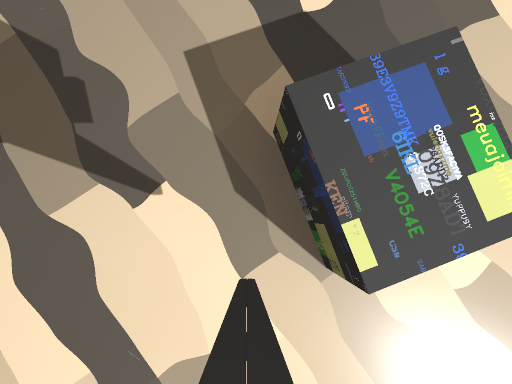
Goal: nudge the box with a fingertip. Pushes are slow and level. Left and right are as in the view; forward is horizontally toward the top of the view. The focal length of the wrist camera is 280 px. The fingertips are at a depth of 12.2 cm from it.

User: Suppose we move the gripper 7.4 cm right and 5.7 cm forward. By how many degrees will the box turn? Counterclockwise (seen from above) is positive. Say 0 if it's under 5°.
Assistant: 0

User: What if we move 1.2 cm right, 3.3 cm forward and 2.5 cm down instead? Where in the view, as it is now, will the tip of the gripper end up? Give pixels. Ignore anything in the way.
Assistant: (270, 210)

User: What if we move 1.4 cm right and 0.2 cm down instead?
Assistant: (278, 282)

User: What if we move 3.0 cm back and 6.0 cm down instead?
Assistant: (248, 310)
